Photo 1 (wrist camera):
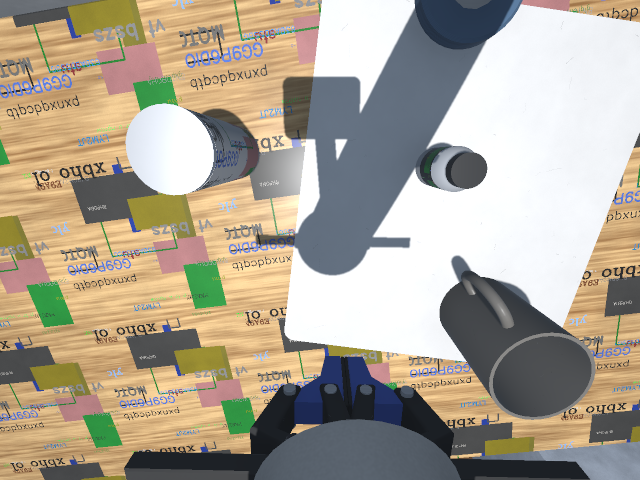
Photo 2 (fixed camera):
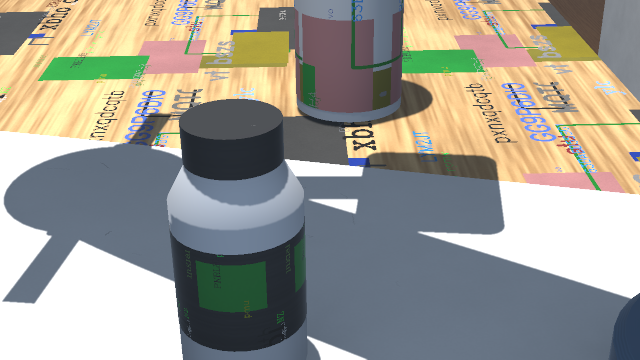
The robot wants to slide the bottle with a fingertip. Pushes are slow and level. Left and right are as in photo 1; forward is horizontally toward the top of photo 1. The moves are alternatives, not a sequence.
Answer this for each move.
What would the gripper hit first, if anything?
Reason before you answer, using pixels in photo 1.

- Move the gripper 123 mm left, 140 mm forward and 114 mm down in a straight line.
Path of the gripper's tip: (343, 365) to (159, 80)
Height above the table: 208 mm to 94 mm
After 142 mm, a finger hits the can at (205, 162).
Answer: The can

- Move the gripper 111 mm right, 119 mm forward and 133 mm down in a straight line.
Path of the gripper's tip: (343, 365) to (483, 115)
Height above the table: 208 mm to 75 mm
Nothing is in the way.
Answer: Nothing

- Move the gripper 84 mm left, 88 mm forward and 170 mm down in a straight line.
Path of the gripper's tip: (343, 365) to (242, 158)
Height above the table: 208 mm to 38 mm
After 148 mm, the body of the gripper hits the can at (174, 194).
Answer: The can
